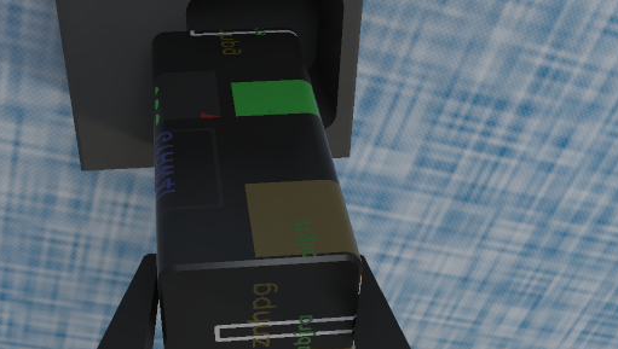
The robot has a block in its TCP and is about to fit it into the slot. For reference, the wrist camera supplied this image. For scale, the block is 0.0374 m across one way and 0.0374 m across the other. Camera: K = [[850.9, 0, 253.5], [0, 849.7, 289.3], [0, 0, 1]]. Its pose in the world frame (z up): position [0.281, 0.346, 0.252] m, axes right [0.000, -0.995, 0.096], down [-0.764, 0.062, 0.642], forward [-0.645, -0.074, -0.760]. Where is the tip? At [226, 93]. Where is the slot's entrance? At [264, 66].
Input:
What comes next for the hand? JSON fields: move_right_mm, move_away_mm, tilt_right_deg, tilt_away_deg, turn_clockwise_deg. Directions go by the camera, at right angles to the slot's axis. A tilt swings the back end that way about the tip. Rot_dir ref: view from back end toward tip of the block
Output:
{"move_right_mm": 11.5, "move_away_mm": -4.2, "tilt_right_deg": 1, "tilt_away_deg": -4, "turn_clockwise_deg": 0}
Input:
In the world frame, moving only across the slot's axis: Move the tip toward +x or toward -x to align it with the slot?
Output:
+x
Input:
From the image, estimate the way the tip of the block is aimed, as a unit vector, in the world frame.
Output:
[0.06, 0.00, -1.00]
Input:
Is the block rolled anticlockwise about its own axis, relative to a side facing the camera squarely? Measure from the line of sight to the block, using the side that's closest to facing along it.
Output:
No
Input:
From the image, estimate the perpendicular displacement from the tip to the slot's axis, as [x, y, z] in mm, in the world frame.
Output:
[6.1, -10.6, 0.0]
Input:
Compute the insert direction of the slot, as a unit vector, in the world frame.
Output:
[0.00, 0.00, -1.00]
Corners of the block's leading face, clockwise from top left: [153, 33], [295, 28], [290, 146], [163, 152]
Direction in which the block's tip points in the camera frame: [-0.10, -0.69, 0.72]
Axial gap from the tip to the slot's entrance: 2.4 mm
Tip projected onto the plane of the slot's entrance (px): [225, 89]
